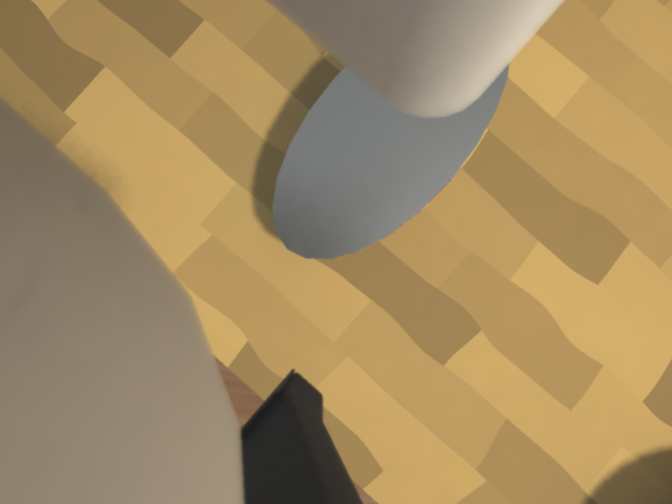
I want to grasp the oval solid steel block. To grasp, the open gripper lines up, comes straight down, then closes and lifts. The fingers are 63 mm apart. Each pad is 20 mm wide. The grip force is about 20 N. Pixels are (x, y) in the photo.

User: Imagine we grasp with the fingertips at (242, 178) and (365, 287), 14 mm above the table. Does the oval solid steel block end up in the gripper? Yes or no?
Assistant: No
